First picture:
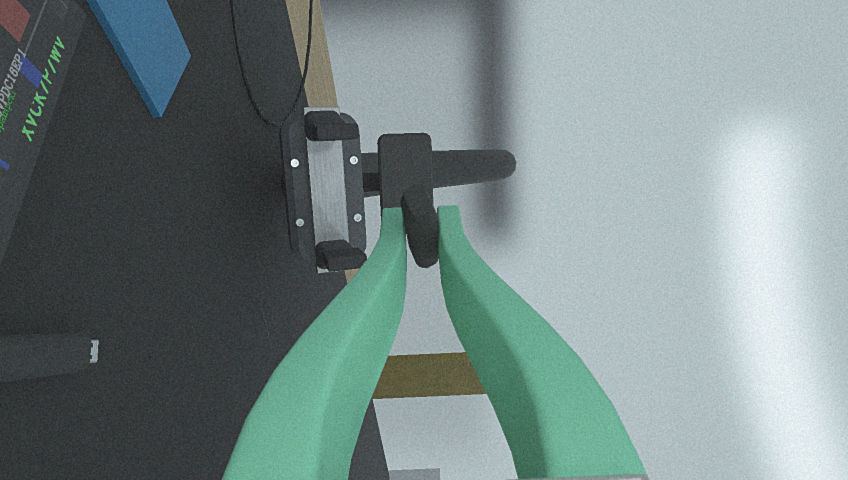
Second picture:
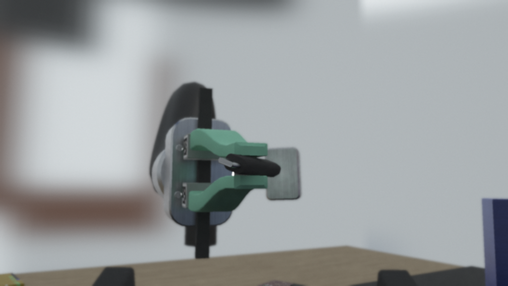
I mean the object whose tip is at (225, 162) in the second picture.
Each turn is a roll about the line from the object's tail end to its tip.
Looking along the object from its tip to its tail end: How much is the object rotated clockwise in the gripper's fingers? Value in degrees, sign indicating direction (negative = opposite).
19.3
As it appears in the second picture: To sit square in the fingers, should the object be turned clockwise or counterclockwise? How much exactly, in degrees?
counterclockwise, 19.3°
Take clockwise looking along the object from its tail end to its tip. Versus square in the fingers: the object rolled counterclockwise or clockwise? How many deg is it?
counterclockwise, 19.3°
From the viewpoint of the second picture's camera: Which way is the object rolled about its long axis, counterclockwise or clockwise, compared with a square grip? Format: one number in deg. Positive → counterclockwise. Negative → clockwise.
-19.3
